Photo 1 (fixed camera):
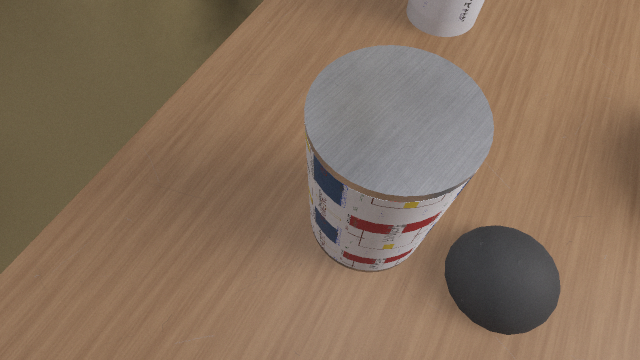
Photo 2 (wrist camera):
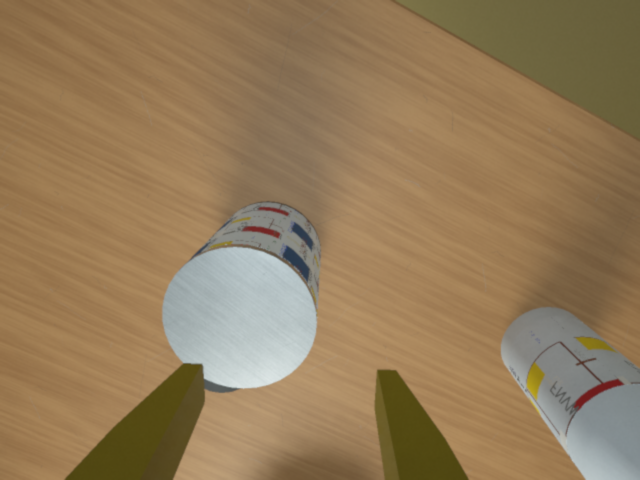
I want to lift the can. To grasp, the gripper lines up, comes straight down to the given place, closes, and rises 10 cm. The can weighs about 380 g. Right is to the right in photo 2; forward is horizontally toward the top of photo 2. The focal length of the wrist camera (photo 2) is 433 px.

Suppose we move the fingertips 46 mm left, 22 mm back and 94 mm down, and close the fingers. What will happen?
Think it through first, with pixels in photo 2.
Open fingertips: (170, 313) and (270, 316)
Their height above the table: 85 mm
Way in: a finger hits the can at (271, 328).
Answer: A finger hits the can on the way in.

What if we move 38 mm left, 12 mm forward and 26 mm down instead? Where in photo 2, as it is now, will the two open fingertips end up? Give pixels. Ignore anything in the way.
(118, 309) and (265, 313)

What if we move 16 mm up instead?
(188, 416) and (381, 422)

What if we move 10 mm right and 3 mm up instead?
(233, 387) and (408, 393)

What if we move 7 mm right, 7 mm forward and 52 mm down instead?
(253, 296) and (380, 300)
